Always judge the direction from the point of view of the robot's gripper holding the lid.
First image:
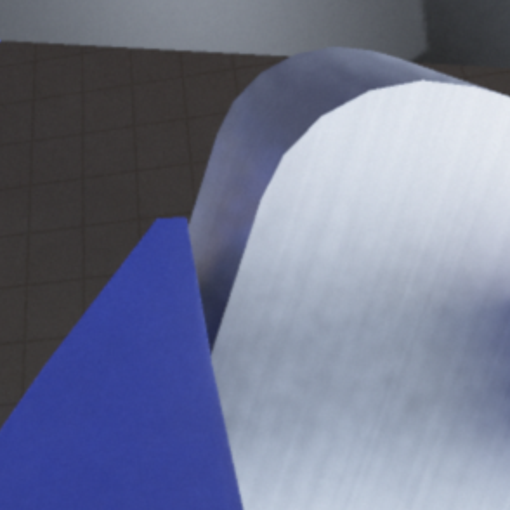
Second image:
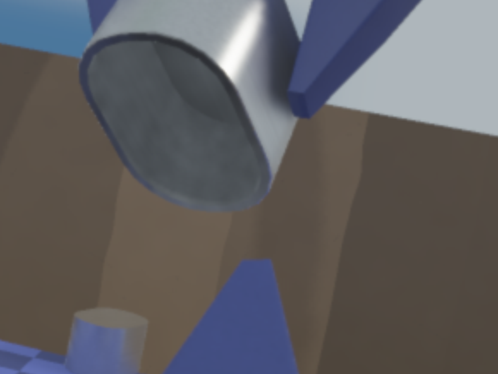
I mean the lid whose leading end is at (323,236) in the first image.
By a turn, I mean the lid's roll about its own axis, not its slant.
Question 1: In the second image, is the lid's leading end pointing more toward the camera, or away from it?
toward
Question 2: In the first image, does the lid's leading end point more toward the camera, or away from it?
away
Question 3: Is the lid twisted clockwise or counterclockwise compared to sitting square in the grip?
clockwise
